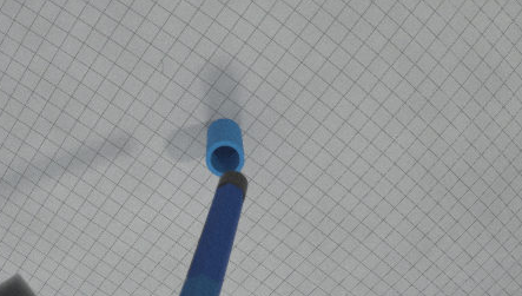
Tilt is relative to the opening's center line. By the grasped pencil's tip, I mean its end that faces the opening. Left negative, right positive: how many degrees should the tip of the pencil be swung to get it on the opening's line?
-9°
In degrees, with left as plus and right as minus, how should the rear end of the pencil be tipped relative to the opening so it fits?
-9°
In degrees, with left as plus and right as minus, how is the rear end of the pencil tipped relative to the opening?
+9°
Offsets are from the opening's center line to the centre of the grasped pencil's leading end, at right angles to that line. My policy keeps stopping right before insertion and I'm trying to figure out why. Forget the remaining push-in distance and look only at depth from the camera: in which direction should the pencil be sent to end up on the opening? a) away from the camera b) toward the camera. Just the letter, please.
a
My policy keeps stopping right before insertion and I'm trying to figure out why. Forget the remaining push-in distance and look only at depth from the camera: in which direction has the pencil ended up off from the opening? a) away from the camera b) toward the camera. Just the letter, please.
b
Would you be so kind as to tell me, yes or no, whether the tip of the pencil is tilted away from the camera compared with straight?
No
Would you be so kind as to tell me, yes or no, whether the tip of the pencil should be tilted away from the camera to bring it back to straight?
Yes
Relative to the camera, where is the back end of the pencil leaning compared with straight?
Away from the camera
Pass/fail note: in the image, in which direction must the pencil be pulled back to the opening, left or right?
Left
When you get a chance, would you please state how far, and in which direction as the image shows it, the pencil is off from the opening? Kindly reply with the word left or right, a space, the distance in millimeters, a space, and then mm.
right 3 mm
